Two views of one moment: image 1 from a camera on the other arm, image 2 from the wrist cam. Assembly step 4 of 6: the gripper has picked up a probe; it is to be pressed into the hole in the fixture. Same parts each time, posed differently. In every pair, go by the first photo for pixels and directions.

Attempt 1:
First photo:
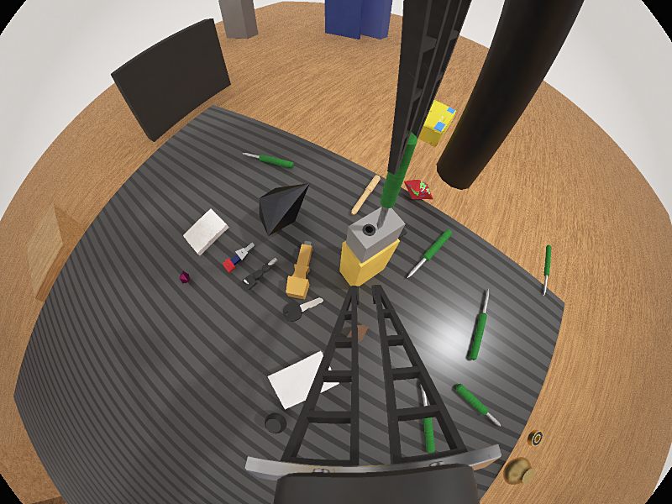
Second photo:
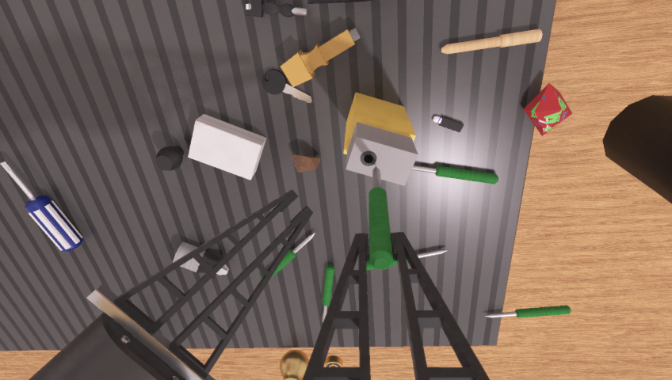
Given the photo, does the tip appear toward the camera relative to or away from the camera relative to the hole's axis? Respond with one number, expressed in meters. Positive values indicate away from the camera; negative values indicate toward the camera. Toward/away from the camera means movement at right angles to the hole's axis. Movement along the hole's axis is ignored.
+0.003
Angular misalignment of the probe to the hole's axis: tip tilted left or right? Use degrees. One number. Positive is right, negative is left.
0
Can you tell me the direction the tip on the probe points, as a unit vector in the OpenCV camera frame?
[0.00, 0.38, 0.92]

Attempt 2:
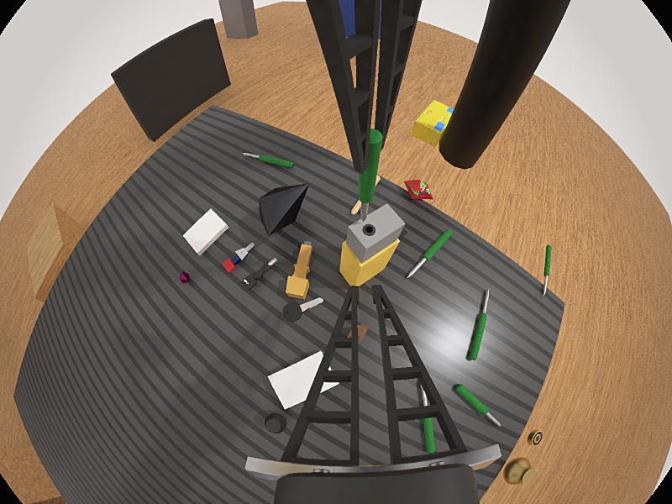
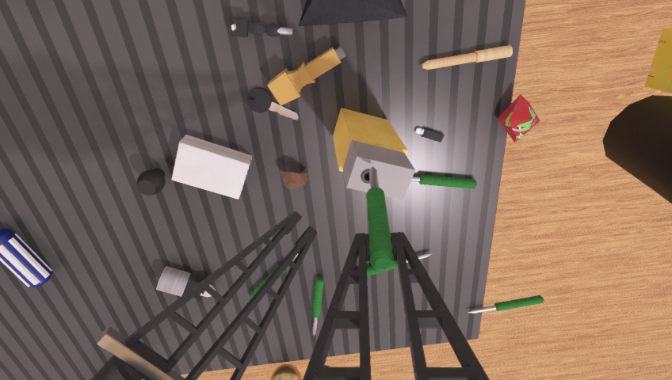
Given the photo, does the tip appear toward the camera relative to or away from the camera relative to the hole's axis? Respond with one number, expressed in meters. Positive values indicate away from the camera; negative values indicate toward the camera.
+0.005
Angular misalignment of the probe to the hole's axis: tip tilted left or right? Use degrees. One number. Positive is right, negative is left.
+2
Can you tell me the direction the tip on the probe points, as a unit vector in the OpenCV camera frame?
[0.06, 0.31, 0.95]

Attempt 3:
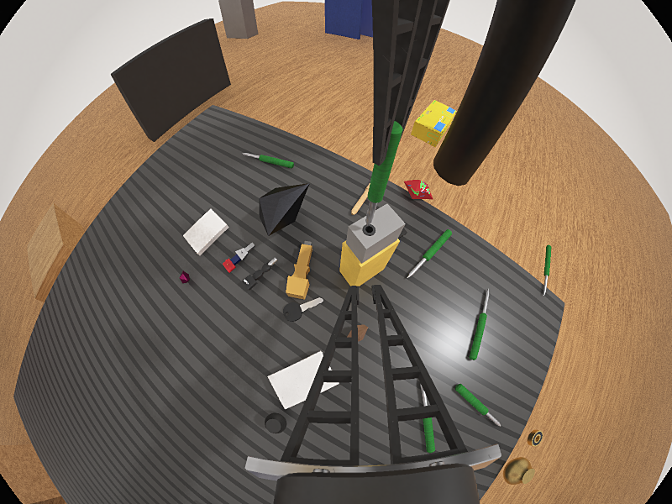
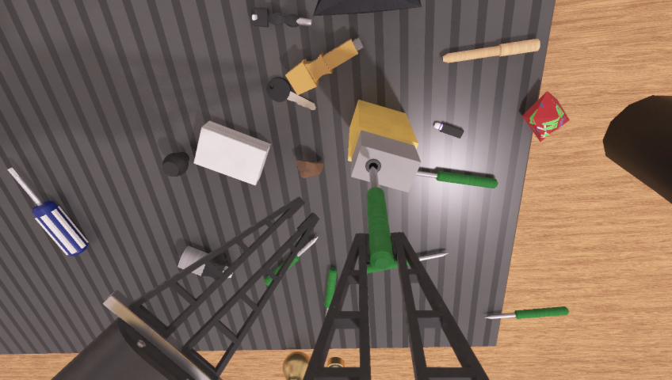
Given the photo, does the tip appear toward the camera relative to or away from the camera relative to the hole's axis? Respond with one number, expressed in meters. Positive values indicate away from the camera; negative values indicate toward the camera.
0.000
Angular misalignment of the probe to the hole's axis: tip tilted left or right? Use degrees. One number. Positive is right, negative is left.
0
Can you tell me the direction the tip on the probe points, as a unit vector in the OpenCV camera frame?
[-0.01, 0.39, 0.92]
